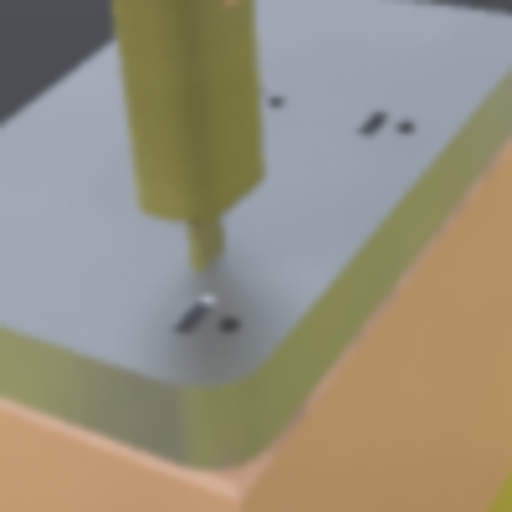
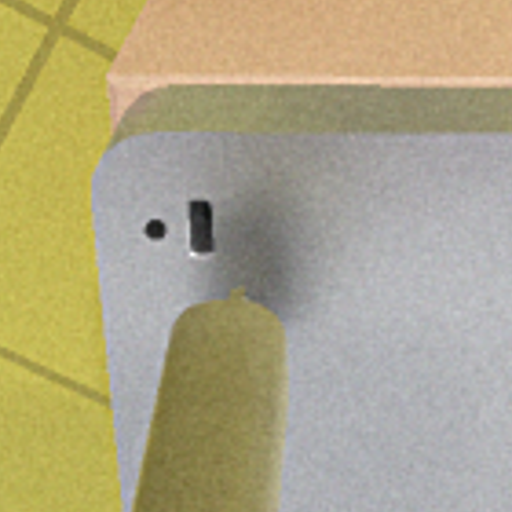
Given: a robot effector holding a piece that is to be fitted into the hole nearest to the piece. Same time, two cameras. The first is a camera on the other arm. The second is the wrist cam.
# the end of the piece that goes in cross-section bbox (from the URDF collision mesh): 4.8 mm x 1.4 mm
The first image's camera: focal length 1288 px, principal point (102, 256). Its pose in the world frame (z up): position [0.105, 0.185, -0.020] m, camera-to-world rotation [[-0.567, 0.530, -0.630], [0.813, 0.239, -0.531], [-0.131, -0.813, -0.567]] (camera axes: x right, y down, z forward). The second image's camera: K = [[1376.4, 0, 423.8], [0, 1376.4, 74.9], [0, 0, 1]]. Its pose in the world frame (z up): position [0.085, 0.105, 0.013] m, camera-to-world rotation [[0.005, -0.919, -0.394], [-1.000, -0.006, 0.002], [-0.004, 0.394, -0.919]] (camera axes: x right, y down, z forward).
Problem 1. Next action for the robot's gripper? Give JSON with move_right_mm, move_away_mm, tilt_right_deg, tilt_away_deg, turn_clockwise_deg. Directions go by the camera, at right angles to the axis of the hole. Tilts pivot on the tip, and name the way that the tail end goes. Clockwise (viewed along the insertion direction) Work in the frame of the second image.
{"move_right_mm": -5.4, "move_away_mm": -7.1, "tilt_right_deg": -3, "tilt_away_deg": -3, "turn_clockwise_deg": 0}

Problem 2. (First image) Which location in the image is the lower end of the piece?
(208, 260)

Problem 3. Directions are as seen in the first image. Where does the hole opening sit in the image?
(193, 314)

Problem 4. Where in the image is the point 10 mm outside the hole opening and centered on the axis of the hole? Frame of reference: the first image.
(183, 232)

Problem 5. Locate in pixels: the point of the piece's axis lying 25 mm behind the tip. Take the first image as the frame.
(188, 35)

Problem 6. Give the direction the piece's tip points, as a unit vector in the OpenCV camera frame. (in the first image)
[0.12, 0.85, 0.51]

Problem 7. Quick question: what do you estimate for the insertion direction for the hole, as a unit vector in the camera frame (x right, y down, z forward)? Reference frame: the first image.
[0.13, 0.81, 0.57]

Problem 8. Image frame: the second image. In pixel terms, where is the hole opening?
(200, 228)

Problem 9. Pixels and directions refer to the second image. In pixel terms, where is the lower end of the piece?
(239, 307)

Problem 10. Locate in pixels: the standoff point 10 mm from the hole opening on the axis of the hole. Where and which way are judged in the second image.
(182, 286)

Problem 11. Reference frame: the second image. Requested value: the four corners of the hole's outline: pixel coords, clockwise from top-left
(187, 202), (210, 202), (213, 254), (191, 254)

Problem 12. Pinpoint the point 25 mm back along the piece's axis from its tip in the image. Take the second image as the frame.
(209, 501)

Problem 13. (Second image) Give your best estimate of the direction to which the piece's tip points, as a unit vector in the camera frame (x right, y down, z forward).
[-0.03, -0.45, 0.89]

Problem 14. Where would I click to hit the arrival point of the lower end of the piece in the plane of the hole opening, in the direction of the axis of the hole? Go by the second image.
(239, 306)

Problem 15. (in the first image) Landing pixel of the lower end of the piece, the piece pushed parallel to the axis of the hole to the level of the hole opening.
(208, 262)

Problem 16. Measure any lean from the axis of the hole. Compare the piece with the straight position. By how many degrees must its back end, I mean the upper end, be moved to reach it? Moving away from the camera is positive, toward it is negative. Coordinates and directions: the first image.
-4°

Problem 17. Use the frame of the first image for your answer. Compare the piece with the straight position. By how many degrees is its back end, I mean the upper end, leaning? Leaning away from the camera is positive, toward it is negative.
+4°
